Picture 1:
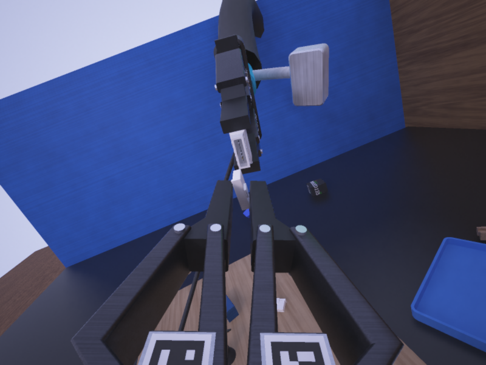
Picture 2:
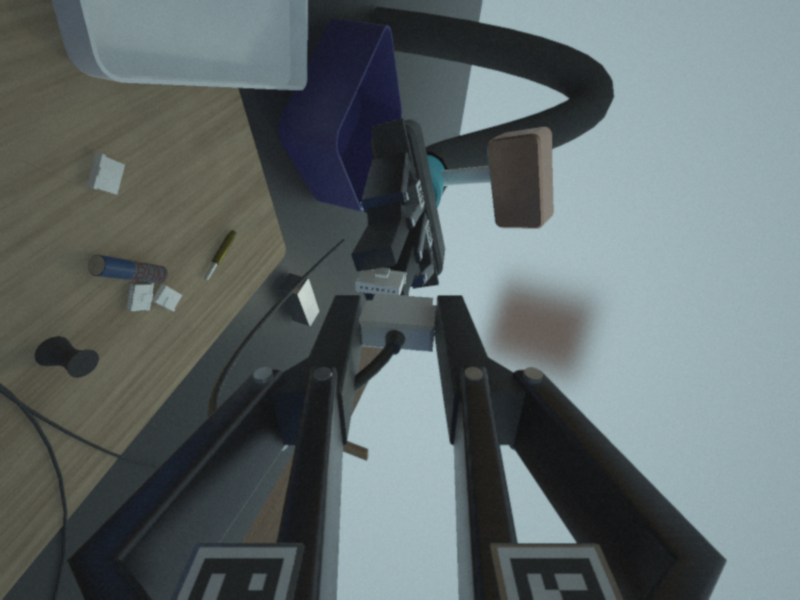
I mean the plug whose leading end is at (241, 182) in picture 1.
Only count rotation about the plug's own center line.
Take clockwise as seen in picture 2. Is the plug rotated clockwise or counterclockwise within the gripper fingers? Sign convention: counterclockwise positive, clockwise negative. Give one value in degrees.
-17.8
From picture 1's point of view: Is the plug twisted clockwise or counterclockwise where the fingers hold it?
Counterclockwise
